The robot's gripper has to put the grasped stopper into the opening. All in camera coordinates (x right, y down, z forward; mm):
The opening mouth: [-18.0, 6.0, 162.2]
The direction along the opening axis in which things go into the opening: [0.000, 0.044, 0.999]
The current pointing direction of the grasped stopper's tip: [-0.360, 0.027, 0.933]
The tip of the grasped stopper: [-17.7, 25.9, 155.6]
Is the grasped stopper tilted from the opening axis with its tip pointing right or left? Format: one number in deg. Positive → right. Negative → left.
-21
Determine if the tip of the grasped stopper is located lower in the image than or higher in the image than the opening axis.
lower
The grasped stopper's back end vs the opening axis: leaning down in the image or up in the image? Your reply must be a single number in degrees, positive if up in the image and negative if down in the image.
-1
